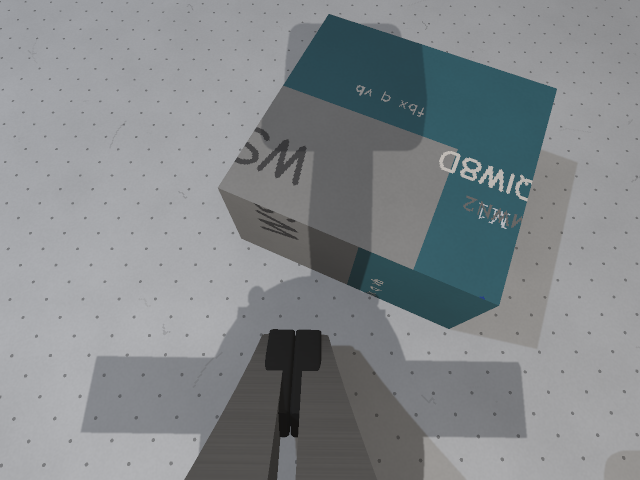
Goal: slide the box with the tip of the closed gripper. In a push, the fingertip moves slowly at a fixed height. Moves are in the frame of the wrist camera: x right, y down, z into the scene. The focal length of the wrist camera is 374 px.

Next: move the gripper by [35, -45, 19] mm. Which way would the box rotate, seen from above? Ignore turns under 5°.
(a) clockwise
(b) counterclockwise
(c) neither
b

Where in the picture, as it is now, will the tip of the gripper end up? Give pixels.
[401, 193]

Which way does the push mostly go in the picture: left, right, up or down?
up

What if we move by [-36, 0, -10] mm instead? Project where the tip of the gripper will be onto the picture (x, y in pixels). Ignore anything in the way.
[156, 351]

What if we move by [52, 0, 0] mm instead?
[476, 341]

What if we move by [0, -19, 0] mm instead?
[295, 275]

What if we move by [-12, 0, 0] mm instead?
[252, 341]

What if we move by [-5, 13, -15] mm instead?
[270, 408]
